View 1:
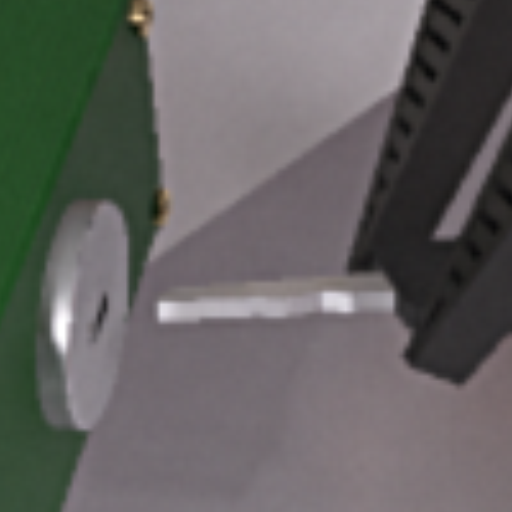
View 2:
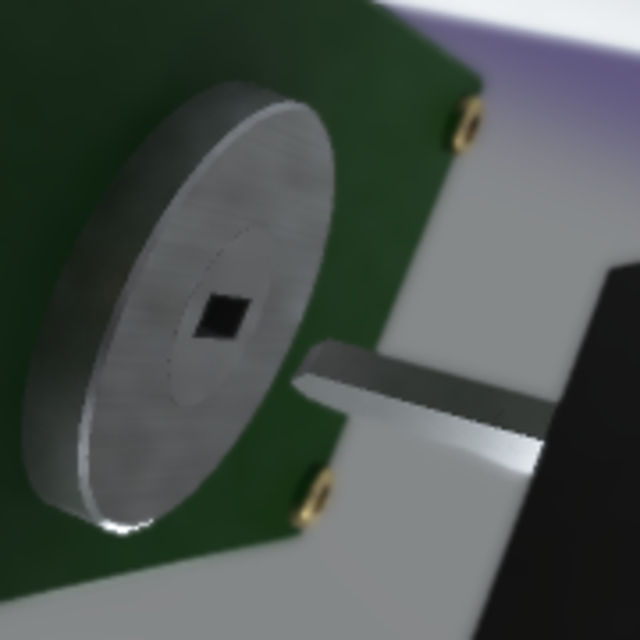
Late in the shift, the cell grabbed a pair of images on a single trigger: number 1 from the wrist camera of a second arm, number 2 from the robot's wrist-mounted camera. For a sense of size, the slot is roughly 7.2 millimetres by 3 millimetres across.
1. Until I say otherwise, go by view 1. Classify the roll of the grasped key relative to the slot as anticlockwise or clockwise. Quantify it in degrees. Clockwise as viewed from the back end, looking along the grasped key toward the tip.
Clockwise, 23°
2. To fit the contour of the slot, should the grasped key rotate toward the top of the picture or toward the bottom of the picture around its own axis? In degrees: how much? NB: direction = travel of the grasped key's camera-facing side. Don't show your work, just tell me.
Down, 23°
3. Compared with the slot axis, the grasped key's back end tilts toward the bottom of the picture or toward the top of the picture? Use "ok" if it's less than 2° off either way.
Up
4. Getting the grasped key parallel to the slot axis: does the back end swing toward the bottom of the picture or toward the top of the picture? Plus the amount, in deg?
Down, 10°
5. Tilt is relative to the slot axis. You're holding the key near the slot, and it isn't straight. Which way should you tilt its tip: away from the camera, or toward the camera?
away
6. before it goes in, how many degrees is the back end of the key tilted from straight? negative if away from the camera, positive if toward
-21°
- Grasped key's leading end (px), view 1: (157, 307)
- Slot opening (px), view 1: (100, 315)
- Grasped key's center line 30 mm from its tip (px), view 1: (377, 291)
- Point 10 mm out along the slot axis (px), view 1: (174, 323)
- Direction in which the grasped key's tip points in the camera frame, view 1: [-0.97, 0.07, -0.23]
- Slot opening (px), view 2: (222, 317)
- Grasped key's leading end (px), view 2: (308, 372)
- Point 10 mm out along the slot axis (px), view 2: (357, 371)
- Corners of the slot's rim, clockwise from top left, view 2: (210, 293), (251, 298), (234, 340), (191, 336)
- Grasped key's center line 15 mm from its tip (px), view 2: (490, 424)
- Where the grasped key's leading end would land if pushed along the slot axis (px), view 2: (207, 331)
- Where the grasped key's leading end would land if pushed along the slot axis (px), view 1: (103, 302)
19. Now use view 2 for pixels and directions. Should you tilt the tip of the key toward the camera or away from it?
toward
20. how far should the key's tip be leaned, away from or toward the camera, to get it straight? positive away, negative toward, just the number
-22°
